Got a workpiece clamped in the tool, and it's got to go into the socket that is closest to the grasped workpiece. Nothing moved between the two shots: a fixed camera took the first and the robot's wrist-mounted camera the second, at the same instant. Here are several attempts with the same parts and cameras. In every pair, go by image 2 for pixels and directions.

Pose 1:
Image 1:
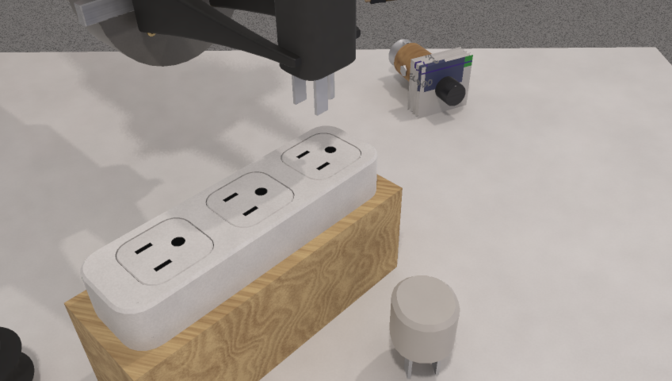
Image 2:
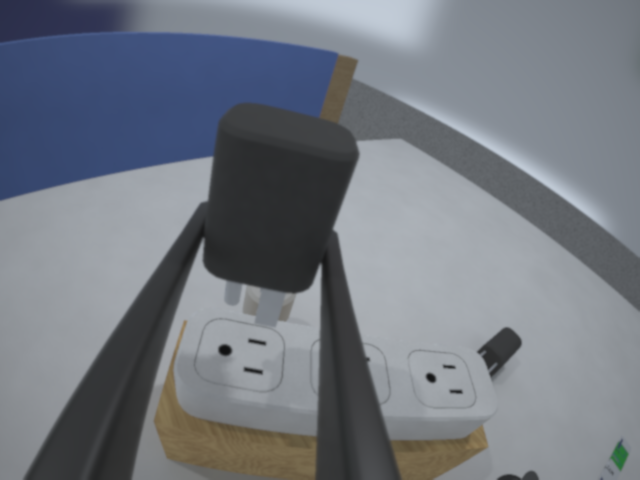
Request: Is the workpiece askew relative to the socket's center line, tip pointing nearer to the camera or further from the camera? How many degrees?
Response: 0.0°

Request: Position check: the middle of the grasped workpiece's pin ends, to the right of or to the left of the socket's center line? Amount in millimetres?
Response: 0 mm

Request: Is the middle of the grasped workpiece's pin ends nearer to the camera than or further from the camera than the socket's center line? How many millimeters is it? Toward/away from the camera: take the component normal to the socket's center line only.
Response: 0 mm

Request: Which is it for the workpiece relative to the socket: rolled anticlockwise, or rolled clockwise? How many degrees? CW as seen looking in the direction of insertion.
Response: 0.0°

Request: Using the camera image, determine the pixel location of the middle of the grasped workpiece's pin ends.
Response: x=250, y=304

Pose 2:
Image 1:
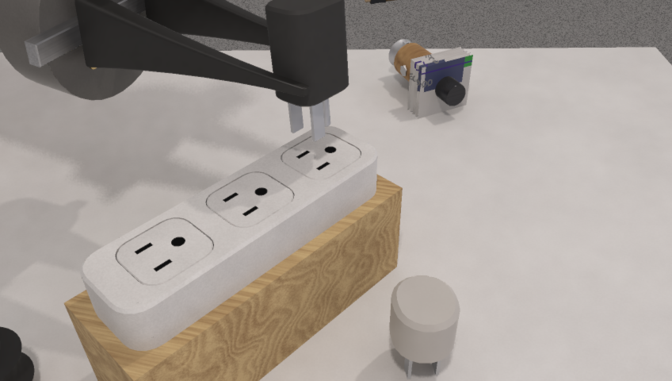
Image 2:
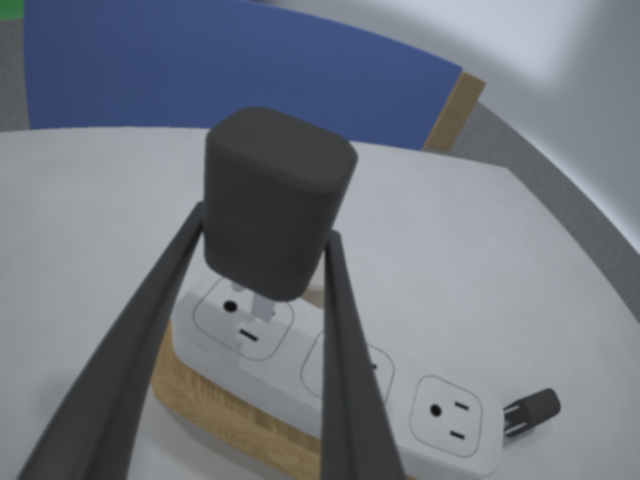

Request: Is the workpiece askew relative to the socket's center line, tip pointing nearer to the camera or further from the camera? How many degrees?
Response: further, 4.8°

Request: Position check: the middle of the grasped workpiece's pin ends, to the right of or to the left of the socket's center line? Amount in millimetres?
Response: right, 2 mm

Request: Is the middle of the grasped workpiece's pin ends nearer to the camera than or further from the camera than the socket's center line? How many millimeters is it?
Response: nearer, 1 mm

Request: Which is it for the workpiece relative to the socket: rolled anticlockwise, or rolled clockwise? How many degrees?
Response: anticlockwise, 2.8°

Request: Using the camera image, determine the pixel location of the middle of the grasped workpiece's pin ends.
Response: x=255, y=295
